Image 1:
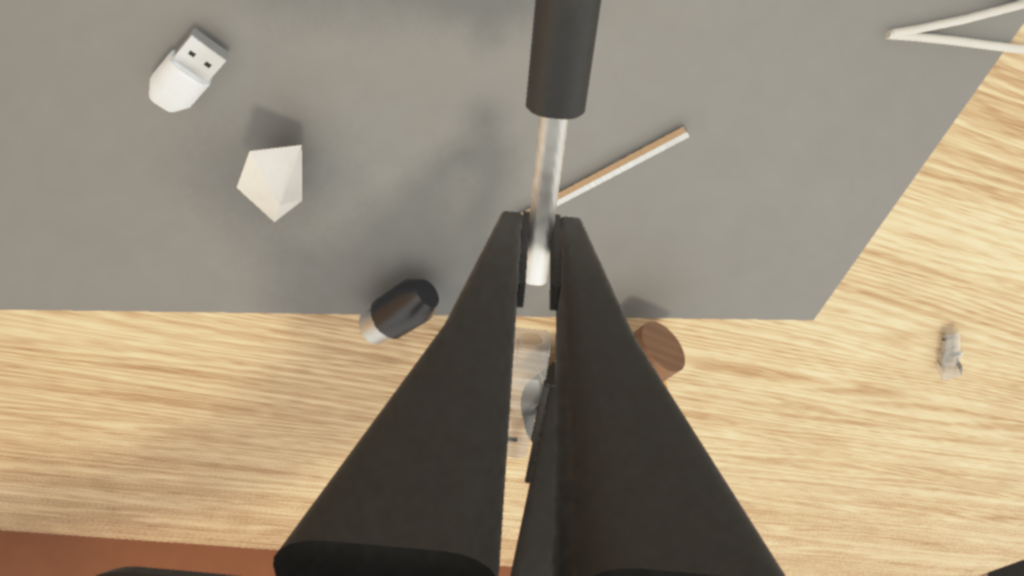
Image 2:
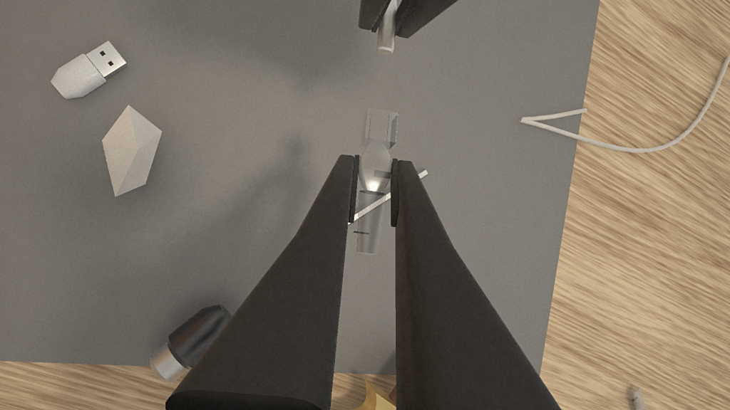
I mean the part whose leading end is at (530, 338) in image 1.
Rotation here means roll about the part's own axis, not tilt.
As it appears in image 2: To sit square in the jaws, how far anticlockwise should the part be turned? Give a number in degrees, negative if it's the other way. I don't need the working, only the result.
10

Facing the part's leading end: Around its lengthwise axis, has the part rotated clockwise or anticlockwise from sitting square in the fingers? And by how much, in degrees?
anticlockwise, 10°

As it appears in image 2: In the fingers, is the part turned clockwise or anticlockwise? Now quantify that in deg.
clockwise, 10°

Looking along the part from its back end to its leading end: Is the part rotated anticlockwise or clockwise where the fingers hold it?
clockwise
